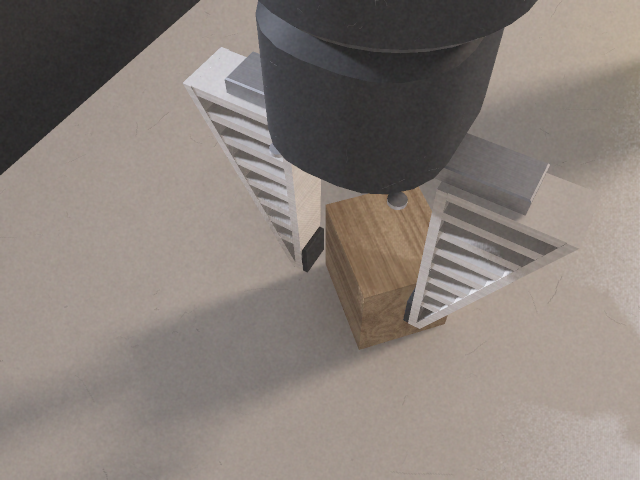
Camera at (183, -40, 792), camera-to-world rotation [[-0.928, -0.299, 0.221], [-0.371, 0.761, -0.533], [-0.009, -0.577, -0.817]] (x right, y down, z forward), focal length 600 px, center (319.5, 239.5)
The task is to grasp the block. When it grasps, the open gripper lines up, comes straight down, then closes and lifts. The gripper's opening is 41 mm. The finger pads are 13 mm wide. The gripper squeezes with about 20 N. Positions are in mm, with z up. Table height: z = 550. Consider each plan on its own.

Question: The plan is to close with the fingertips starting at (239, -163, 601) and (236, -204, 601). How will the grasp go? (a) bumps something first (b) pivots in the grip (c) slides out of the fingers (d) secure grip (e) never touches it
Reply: e

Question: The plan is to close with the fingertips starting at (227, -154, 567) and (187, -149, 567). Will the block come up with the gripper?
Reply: No
